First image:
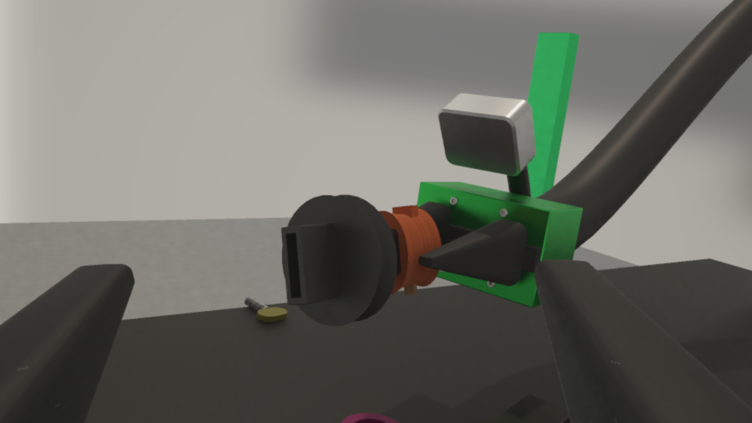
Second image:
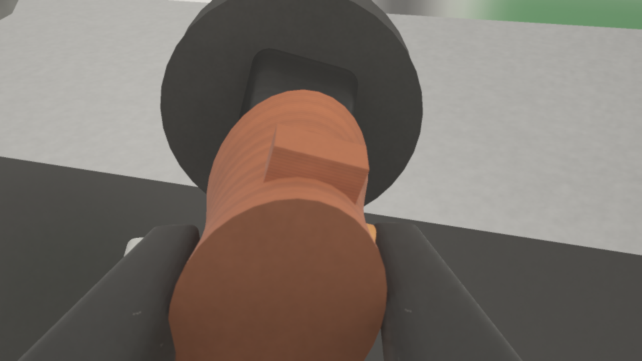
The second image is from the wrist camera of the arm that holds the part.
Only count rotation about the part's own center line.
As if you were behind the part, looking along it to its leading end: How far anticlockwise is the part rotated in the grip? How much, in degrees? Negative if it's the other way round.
-17
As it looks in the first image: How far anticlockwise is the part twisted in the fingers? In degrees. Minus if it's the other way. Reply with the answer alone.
17
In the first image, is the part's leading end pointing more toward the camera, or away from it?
Toward
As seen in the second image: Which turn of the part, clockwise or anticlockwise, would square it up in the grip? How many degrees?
17° anticlockwise
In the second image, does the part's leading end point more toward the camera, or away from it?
Away
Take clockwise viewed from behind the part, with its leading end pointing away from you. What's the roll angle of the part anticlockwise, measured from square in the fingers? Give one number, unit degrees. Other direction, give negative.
-17
